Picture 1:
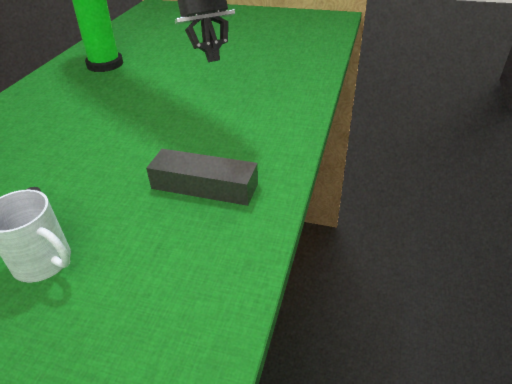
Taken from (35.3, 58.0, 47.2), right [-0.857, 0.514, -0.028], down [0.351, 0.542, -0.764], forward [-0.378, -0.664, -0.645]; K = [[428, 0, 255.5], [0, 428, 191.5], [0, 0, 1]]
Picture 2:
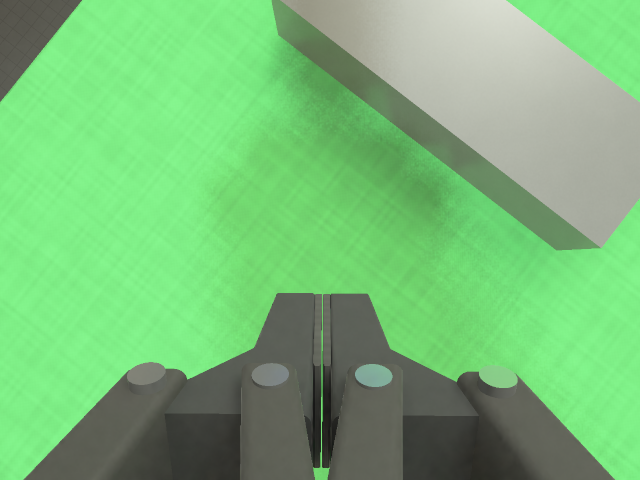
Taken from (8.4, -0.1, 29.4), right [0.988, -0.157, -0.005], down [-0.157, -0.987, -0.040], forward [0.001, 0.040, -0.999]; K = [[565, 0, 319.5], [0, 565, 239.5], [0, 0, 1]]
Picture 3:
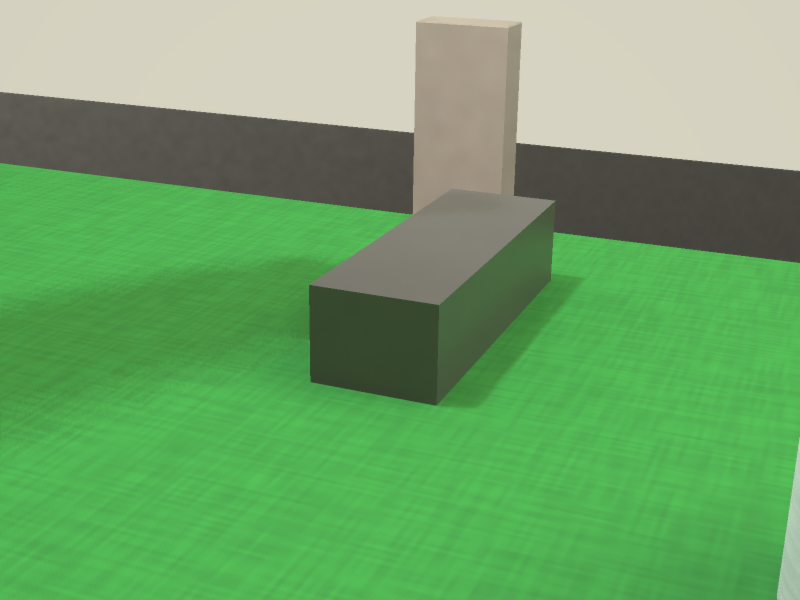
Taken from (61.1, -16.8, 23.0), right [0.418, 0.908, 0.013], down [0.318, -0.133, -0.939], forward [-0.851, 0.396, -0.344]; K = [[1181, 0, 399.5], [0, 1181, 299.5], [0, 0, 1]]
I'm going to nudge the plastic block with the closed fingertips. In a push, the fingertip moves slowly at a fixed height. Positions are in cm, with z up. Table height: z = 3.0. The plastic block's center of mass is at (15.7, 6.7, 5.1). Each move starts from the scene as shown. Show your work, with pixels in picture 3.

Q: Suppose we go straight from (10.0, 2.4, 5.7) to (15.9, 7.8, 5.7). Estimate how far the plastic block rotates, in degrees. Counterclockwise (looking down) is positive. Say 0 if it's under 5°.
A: Center of mass: (445, 282)
Path: (313, 245) to (469, 267)
Looking along the push, its line passes 0.7 cm left of the center of mass.
Pushing on the left turns it clockwise.
Answer: -19

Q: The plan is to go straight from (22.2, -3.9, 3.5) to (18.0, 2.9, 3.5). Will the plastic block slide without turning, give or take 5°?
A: Center of mass: (445, 282)
Path: (273, 409) to (390, 345)
The line of the push goes through the center of mass.
That leaves almost no lever to turn it.
Answer: Yes

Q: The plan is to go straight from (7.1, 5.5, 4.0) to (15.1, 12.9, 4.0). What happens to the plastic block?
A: Center of mass: (445, 282)
Path: (348, 254) to (552, 283)
Looking along the push, its line passes 5.0 cm left of the center of mass.
Pushing on the left turns it clockwise.
Answer: It slides, and turns clockwise by about 45° (seen from above).

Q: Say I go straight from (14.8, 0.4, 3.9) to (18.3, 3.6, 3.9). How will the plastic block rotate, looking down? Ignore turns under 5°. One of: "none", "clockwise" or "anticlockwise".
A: Center of mass: (445, 282)
Path: (310, 319) to (408, 335)
Looking along the push, its line passes 4.0 cm right of the center of mass.
Pushing on the right turns it counterclockwise.
Answer: anticlockwise
